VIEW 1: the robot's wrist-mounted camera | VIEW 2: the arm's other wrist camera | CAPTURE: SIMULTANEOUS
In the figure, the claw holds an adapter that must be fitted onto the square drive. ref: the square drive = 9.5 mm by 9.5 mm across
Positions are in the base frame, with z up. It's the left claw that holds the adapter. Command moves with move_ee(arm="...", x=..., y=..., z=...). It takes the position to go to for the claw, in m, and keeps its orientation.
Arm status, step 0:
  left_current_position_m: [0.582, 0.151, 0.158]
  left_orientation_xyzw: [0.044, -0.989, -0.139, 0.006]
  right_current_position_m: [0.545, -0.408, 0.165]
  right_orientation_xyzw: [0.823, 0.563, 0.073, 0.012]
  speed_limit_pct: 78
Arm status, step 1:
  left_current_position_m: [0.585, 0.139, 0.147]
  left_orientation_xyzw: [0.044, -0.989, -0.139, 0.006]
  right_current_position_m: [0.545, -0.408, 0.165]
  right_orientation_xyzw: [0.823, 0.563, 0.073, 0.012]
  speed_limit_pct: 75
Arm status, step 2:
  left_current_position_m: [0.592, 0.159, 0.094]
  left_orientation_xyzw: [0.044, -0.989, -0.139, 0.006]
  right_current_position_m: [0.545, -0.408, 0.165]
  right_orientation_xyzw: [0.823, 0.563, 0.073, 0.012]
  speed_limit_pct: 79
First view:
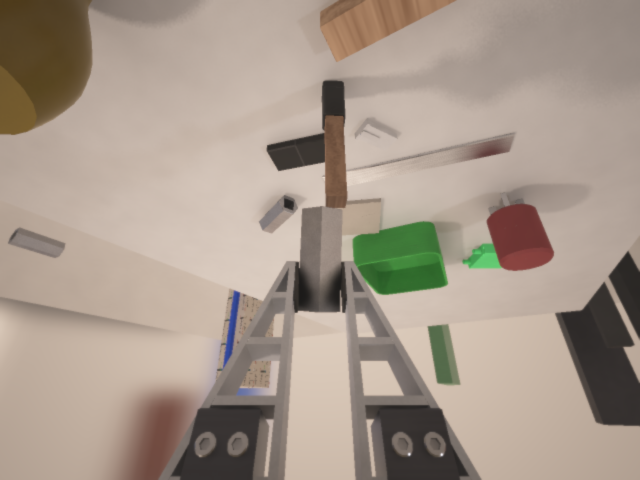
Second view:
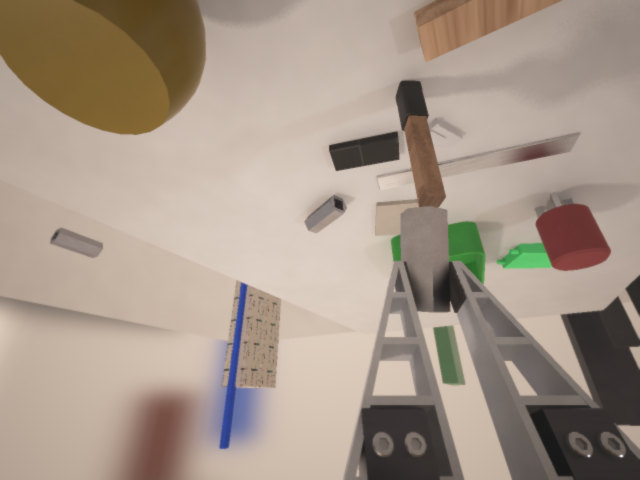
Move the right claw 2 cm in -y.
move_ee(arm="right", x=0.545, y=-0.428, z=0.165)
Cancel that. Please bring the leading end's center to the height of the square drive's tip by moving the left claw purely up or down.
move_ee(arm="left", x=0.592, y=0.159, z=0.087)
